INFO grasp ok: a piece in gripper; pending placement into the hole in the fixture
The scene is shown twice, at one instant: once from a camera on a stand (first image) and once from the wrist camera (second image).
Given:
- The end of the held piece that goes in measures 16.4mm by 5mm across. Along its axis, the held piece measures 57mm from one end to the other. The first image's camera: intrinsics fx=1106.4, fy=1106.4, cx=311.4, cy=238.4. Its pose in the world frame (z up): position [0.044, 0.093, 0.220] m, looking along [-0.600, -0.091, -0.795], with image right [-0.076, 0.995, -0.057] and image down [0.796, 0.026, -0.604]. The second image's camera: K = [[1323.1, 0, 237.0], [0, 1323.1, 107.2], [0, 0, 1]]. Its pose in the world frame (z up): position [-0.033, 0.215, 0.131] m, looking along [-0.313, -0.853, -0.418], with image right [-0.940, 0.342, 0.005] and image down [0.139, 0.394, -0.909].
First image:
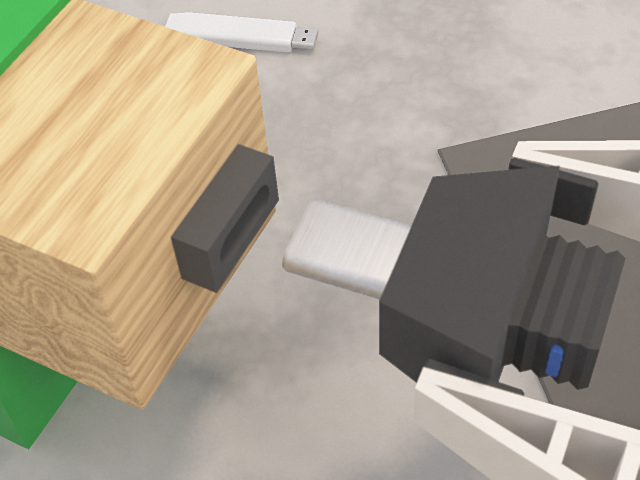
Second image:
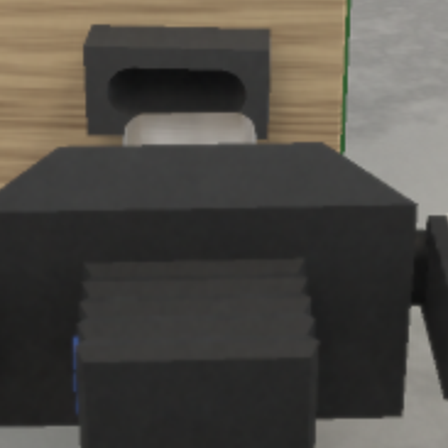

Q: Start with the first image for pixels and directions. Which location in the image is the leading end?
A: [298, 233]

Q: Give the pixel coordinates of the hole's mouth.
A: [245, 224]

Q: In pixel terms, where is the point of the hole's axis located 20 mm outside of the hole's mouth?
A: [341, 261]

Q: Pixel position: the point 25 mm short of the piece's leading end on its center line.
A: [427, 271]

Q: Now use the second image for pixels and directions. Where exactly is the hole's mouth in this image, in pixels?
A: [176, 93]

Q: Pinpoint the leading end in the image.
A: [189, 130]

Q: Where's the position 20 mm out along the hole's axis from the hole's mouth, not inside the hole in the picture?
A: [160, 162]

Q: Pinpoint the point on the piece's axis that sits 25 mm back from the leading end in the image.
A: [192, 230]

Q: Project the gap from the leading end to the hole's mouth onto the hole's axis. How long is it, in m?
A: 0.010 m

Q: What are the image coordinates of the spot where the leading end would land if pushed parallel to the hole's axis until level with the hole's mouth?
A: [195, 98]

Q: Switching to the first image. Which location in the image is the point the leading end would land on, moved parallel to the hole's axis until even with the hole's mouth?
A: [252, 216]

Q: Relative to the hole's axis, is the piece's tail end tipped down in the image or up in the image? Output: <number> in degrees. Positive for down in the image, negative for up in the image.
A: -4

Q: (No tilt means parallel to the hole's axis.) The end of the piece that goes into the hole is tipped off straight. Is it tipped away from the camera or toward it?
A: toward

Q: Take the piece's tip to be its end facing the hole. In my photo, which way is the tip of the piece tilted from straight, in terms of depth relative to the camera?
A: Toward the camera

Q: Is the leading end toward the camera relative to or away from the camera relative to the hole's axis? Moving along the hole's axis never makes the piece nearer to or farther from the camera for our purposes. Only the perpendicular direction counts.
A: away

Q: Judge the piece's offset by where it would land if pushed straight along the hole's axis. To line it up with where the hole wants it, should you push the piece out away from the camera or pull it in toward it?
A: Pull in

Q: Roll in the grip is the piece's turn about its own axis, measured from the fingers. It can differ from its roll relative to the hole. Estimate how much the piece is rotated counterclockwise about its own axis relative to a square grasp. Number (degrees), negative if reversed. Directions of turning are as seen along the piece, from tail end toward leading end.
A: 0

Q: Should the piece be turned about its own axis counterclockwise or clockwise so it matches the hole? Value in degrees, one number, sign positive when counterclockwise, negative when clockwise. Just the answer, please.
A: 0

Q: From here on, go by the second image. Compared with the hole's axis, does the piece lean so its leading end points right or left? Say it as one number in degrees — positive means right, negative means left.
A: -5

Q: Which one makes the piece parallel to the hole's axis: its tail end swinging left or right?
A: left
